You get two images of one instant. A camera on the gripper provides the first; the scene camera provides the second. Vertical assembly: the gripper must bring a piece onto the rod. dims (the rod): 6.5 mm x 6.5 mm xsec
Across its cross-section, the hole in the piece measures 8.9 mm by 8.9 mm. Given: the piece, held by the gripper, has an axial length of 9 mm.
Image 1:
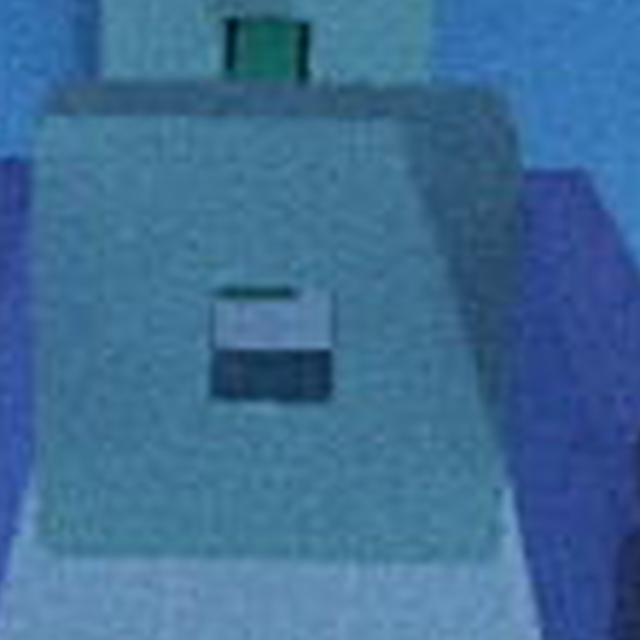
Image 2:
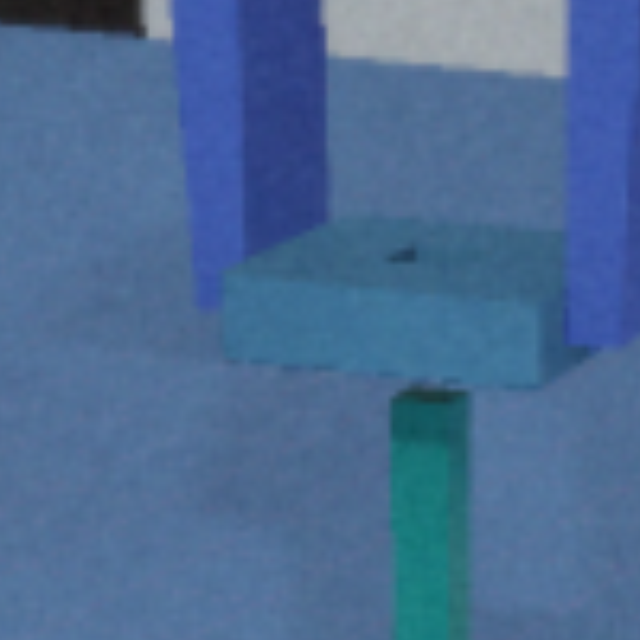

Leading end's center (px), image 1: (273, 294)
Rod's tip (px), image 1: (259, 262)
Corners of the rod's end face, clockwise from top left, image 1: (219, 223), (300, 224), (299, 300), (218, 299)
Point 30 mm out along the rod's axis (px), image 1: (252, 449)
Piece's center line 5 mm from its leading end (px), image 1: (273, 323)
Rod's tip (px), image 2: (430, 394)
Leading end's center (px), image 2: (439, 340)
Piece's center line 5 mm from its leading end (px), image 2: (439, 292)
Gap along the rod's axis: 5.9 mm
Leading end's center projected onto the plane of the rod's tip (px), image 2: (440, 396)
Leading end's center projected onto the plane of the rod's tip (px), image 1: (274, 263)
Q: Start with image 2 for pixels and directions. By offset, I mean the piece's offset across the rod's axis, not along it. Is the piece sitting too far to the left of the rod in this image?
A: No
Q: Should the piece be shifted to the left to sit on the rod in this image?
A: Yes
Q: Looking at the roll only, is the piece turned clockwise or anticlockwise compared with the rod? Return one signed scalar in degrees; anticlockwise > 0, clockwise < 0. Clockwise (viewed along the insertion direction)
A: 0
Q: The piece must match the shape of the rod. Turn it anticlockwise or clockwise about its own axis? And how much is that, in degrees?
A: 0°
